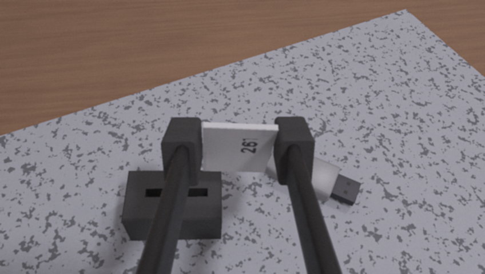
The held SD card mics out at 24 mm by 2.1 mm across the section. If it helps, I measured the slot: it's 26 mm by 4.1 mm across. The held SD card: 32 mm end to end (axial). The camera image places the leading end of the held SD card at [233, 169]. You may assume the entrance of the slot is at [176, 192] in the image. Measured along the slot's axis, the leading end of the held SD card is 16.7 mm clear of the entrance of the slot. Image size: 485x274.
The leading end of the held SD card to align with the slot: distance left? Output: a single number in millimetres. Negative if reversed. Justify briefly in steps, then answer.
Leading end at [233, 169], slot at [176, 192]
Gap along the axis ≈ 16.7 mm
Pushed straight in, it lands at [232, 189]
Its miss has a component of 55.4 px right
Scale that way ≈ 2.38 px/mm
Offset = 55.4 / 2.38 = 23.3 mm
Answer: +23.3
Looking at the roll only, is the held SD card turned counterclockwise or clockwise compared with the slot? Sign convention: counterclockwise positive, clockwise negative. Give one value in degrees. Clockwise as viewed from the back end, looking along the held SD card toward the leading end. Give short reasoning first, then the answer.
Across its leading end, its midline runs from [203, 168] to [264, 170]
Matched to the slot, that would run from [202, 169] to [264, 169]
So it's rolled about 1° clockwise
Answer: -1
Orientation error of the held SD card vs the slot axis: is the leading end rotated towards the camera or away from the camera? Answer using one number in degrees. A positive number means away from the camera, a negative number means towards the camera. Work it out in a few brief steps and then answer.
Leading end at [233, 169]
30 mm back along its center line: [240, 129]
If it were straight, that would be at [238, 123]
The difference has a component of 5.9 px towards the camera
At about 2.48 px/mm, that's 5.9 / 2.48 = 2.4 mm
Its back end leans asin(2.4 / 30) = 5° that way, so its leading end points away from the camera
Answer: +5
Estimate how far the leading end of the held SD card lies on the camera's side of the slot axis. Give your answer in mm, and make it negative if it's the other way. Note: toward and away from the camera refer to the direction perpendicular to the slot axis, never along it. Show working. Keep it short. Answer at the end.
Leading end at [233, 169], slot at [176, 192]
Gap along the axis ≈ 16.7 mm
Pushed straight in, it lands at [232, 189]
Its miss has a component of 0.5 px away from the camera
Scale that way ≈ 2.13 px/mm
Offset = 0.5 / 2.13 = 0.2 mm
Answer: -0.2
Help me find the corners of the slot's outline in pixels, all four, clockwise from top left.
[145, 188], [207, 188], [207, 196], [144, 197]
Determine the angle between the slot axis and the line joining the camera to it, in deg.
27 degrees
